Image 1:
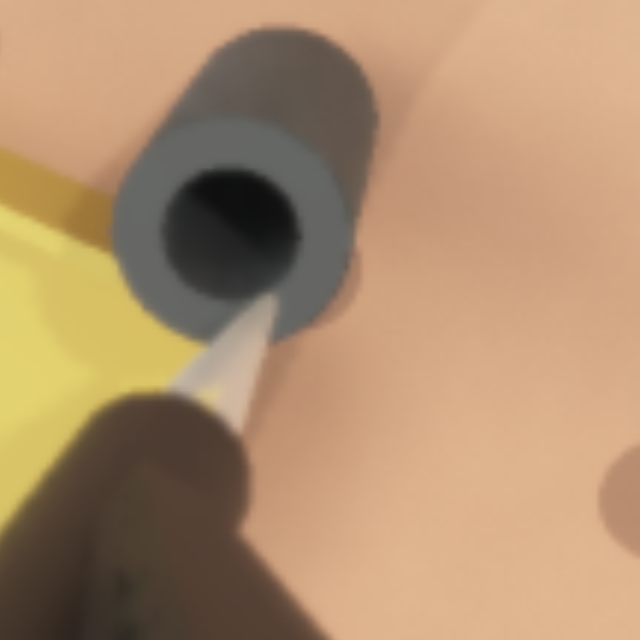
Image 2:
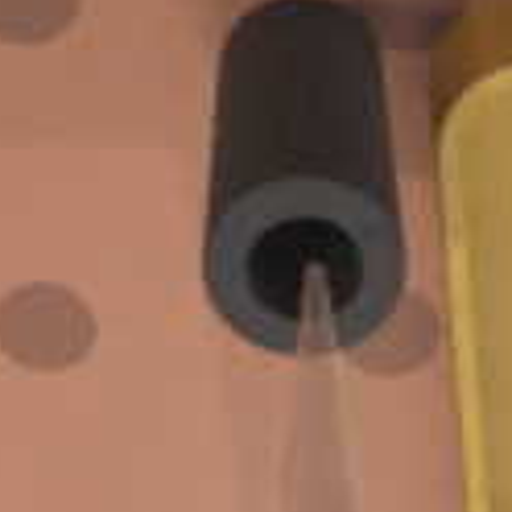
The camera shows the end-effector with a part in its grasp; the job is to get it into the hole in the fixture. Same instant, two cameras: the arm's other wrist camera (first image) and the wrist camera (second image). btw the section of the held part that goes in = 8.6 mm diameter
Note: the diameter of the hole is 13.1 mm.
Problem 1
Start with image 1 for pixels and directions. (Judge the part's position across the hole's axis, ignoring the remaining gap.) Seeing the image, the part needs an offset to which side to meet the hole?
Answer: The left

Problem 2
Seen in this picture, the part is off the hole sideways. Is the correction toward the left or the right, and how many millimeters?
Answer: Toward the left, 5.4 mm

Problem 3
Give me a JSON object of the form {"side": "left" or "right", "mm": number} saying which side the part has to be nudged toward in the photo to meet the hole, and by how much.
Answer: {"side": "left", "mm": 5.4}

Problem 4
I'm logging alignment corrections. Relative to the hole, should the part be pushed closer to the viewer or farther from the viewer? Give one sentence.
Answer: It should be pushed closer to the viewer.

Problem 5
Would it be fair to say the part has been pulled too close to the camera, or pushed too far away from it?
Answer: pushed

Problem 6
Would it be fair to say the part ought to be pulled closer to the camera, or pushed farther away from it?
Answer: pulled

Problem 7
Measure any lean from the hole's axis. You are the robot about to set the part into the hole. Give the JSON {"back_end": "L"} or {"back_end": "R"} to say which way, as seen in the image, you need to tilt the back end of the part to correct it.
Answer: {"back_end": "R"}

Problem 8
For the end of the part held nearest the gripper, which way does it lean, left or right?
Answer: left

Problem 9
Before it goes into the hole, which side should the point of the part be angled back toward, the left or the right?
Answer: It should be angled back toward the left.
